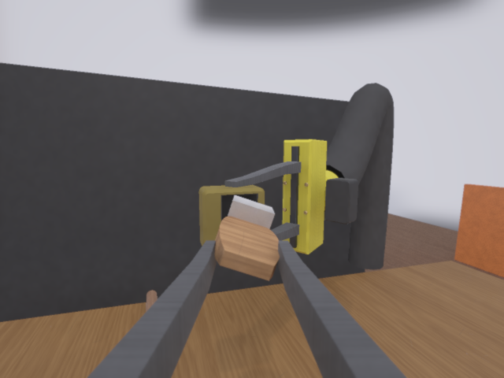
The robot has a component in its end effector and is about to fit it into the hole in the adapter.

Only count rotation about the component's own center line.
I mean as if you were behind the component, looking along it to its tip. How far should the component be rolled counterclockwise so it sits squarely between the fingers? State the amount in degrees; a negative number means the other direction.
18
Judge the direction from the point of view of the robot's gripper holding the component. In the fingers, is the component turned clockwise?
Yes
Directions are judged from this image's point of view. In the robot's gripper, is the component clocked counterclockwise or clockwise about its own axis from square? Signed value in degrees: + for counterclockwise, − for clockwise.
-18
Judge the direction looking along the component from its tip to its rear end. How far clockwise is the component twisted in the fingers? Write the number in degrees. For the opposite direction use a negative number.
-18
